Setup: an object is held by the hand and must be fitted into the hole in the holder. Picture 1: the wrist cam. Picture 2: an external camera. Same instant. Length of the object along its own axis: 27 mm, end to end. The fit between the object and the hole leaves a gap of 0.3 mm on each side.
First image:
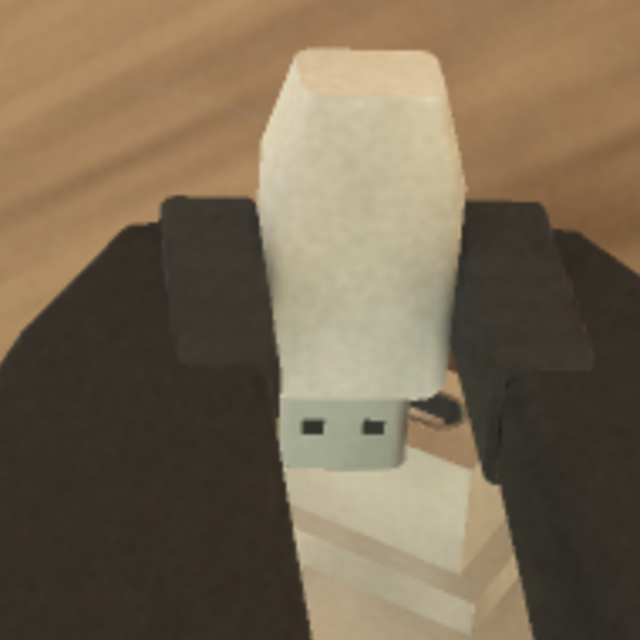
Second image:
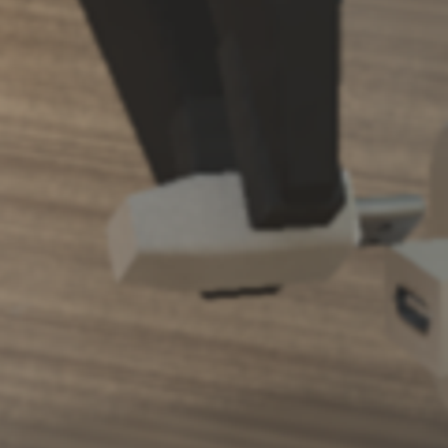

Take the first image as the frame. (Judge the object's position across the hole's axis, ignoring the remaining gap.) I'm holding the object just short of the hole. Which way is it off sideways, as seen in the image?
Left.
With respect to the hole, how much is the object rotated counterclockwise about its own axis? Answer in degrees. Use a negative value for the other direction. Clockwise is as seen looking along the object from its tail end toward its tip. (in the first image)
34
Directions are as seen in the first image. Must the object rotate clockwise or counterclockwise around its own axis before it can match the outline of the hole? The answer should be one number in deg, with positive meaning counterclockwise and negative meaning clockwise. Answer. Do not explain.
-34
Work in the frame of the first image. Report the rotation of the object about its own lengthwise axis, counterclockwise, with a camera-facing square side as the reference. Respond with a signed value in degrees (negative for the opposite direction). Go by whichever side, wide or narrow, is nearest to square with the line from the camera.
9
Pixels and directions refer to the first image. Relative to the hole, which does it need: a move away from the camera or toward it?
away
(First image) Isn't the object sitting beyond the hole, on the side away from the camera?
No
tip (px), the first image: [337, 459]
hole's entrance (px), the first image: [397, 394]
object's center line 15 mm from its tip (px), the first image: [354, 251]
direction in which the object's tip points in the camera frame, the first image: [-0.02, 0.90, 0.43]
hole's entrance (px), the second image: [412, 308]
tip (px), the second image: [411, 219]
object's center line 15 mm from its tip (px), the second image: [252, 230]
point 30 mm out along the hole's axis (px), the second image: [88, 334]
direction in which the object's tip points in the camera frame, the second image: [0.92, -0.06, 0.40]
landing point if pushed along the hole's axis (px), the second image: [413, 219]
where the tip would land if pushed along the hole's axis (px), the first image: [337, 461]
